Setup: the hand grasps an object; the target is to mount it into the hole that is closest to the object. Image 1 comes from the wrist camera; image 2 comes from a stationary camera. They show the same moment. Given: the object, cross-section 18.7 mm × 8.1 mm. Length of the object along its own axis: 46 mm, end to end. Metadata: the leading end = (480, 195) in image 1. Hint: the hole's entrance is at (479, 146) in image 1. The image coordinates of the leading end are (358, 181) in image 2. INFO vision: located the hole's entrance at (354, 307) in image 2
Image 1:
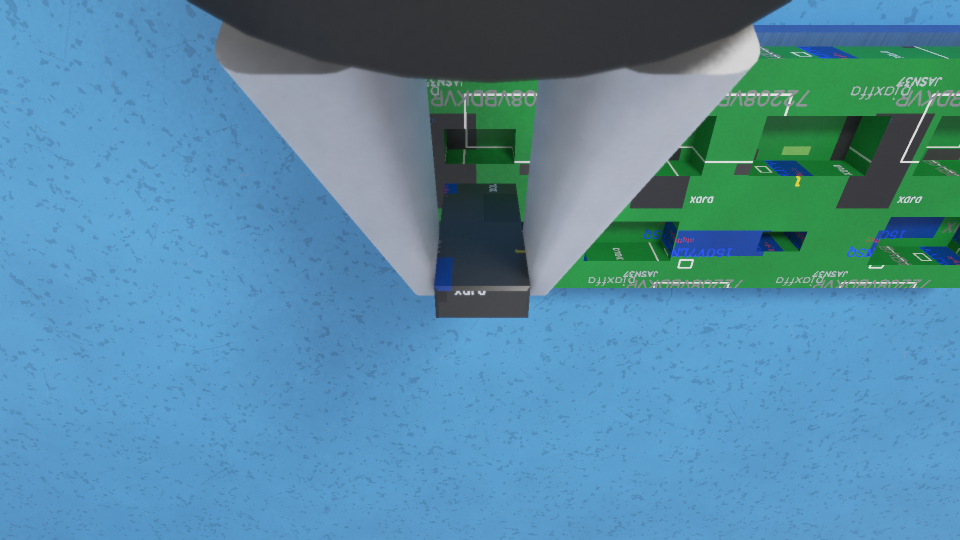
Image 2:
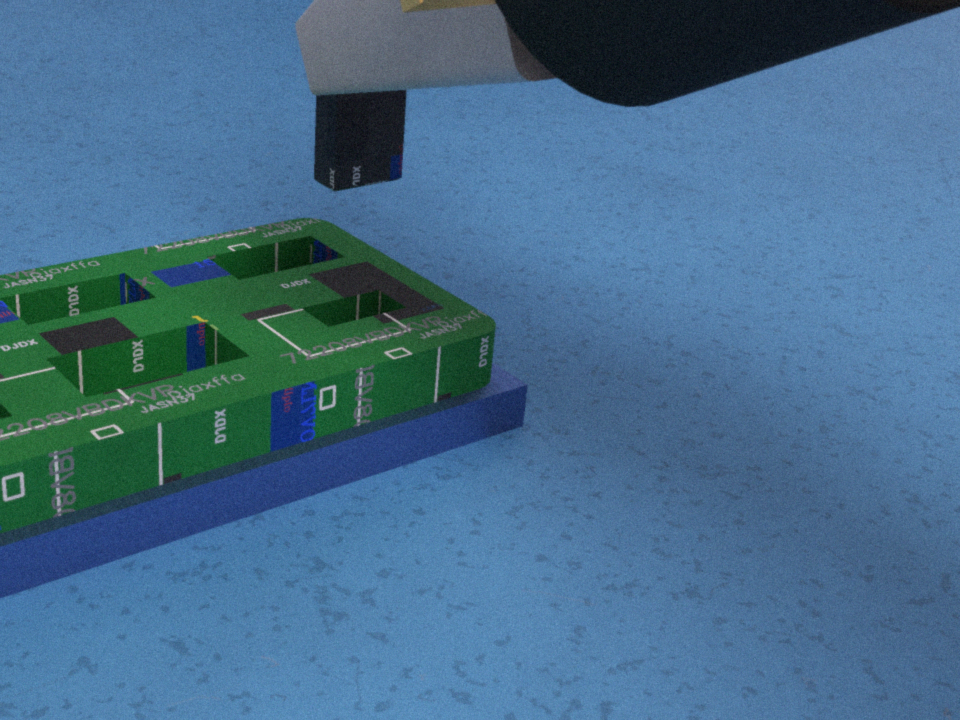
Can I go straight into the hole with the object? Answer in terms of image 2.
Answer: Yes. It's lined up and straight, so guide it straight in.

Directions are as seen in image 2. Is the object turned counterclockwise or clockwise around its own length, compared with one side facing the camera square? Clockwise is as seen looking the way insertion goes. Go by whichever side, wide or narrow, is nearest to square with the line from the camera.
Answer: Counterclockwise

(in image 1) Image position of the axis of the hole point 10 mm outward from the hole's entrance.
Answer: (479, 159)

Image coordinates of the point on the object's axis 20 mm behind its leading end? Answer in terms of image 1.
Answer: (480, 235)

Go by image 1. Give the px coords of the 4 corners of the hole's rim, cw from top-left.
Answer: (443, 128), (515, 128), (514, 164), (445, 164)

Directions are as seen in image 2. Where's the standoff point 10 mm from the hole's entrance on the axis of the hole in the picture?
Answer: (356, 269)

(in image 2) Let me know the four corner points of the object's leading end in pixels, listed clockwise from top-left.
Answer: (318, 182), (380, 171), (397, 179), (334, 191)

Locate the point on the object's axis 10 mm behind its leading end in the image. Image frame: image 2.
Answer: (359, 139)

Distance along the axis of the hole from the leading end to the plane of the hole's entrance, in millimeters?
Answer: 32 mm

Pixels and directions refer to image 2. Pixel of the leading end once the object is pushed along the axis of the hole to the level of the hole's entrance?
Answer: (352, 306)

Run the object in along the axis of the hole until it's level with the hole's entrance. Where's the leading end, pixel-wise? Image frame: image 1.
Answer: (479, 149)
